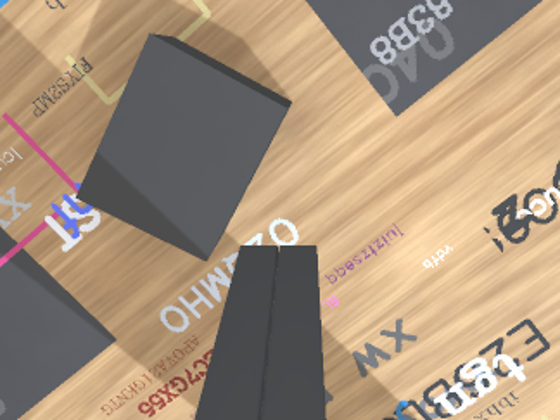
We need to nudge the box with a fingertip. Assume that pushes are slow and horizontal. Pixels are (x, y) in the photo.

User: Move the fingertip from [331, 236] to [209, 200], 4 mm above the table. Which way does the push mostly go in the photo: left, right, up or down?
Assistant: left

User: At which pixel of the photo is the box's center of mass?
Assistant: [190, 147]

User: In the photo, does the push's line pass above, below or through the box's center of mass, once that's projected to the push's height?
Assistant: Below it

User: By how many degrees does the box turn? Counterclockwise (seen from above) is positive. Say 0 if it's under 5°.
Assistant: -21
